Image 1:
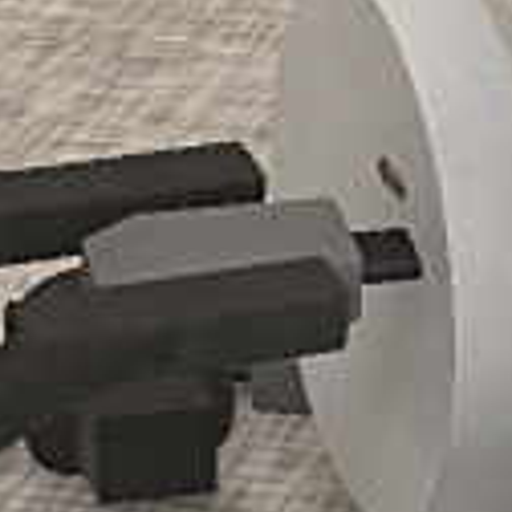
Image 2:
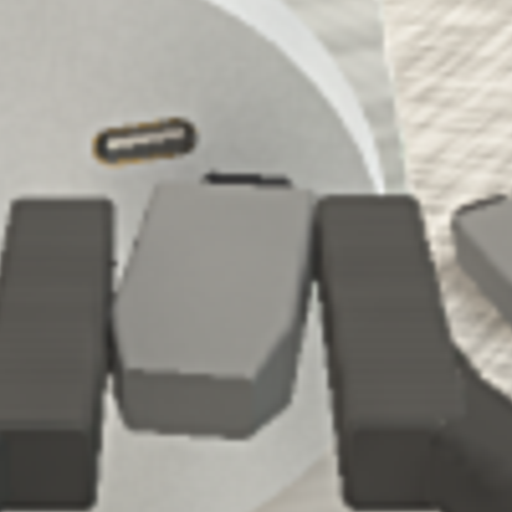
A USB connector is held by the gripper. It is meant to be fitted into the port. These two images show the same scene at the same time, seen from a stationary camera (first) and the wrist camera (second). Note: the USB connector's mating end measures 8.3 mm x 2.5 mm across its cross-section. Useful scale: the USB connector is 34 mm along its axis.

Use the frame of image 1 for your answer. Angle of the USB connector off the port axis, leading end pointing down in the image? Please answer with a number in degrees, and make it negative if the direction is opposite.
2

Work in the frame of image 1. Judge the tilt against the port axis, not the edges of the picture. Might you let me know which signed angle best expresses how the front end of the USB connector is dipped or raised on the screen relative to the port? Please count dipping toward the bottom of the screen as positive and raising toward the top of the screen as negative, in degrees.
+2°

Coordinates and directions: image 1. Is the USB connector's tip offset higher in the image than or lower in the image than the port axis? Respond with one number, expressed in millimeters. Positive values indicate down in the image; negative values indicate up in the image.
8

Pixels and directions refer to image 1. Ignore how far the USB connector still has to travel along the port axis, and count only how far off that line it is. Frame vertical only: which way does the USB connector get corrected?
Toward the top

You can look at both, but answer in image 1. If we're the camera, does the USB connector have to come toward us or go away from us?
away from us

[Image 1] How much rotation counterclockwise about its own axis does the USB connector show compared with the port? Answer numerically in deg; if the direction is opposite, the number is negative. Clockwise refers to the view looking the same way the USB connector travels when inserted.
-11

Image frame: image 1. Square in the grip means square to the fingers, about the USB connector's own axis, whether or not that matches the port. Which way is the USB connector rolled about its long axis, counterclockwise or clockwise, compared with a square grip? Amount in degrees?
0 degrees

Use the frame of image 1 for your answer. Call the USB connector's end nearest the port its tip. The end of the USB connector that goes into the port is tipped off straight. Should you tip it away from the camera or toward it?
away

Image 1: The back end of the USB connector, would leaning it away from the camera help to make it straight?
No

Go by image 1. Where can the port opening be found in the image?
[392, 179]

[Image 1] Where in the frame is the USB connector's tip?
[413, 253]

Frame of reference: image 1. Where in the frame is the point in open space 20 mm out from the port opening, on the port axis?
[211, 201]

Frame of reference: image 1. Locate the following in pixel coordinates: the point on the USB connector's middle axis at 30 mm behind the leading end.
[130, 279]

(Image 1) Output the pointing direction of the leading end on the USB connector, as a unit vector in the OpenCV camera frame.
[0.97, -0.09, 0.22]

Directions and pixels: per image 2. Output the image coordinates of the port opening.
[144, 142]

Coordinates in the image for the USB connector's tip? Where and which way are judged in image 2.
[247, 186]

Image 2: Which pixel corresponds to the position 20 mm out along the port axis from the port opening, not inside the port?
[124, 250]

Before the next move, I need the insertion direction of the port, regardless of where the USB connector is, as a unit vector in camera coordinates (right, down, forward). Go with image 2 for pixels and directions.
[0.05, -0.47, 0.88]

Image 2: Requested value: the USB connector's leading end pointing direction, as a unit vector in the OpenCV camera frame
[0.14, -0.49, 0.86]

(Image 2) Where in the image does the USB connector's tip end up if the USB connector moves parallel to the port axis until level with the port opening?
[247, 183]

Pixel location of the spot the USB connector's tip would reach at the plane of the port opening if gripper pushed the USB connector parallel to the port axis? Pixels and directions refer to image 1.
[417, 252]

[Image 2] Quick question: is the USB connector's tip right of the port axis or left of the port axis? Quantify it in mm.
Right, 9 mm

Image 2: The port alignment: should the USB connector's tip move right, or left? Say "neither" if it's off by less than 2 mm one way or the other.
Left
